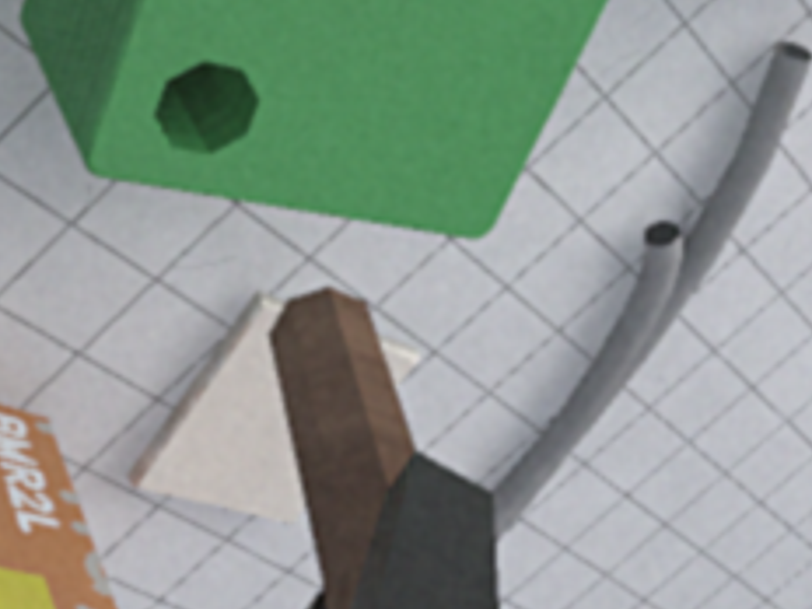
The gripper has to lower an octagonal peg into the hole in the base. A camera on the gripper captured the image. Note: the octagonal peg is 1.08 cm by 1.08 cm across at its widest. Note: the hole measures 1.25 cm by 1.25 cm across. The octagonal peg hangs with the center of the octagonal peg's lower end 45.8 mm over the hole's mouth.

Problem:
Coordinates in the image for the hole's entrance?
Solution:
(207, 108)
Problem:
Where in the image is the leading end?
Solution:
(324, 336)
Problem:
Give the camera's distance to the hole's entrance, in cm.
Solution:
21.2 cm
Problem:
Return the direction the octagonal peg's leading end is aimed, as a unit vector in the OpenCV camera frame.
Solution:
[-0.26, -0.52, 0.81]
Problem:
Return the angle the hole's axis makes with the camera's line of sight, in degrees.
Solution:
35°
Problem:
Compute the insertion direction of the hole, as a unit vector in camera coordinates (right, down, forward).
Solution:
[-0.44, -0.66, 0.61]
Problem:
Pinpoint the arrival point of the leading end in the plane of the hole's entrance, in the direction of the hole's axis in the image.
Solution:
(197, 106)
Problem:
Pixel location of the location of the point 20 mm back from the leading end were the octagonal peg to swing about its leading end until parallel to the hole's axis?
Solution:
(392, 461)
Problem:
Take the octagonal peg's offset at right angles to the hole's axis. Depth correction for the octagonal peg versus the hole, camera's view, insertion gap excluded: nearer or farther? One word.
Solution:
farther
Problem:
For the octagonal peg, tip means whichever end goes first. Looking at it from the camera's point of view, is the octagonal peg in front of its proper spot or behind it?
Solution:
front
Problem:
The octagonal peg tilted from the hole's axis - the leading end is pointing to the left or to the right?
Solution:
right
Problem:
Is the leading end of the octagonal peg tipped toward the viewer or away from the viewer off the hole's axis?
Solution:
away
